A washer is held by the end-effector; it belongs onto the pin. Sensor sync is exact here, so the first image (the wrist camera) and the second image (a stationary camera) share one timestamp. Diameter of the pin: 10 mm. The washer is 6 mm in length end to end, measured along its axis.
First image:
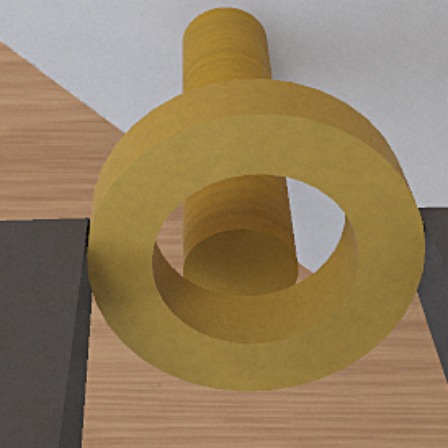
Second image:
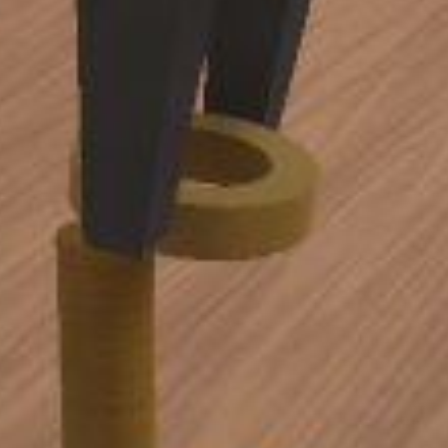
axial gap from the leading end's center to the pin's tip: 0.4 cm
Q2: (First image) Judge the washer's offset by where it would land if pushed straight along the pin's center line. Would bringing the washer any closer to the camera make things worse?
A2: Yes
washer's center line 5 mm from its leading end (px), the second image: (195, 164)
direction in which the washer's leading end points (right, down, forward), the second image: [-0.14, 0.87, 0.48]
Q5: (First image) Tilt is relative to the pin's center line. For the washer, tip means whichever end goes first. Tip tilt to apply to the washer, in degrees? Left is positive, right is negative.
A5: -2.0°
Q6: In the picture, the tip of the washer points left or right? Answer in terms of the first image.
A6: left
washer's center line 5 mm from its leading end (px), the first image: (254, 256)
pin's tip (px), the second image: (104, 233)
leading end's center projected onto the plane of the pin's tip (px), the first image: (245, 187)
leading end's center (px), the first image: (248, 218)
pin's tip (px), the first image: (240, 272)
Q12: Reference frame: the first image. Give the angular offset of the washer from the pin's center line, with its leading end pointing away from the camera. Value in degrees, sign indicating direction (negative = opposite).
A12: 7.8
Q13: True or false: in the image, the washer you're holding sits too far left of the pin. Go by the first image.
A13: False
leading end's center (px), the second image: (190, 210)
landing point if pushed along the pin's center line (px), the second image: (190, 245)
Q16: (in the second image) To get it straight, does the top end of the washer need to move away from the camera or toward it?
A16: Away
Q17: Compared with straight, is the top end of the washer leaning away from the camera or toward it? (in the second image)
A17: Toward
